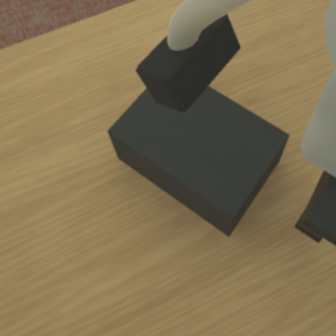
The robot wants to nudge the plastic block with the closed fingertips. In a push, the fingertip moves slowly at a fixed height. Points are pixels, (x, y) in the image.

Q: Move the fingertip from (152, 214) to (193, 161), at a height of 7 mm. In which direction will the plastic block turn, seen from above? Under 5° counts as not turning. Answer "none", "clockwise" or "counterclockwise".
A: none
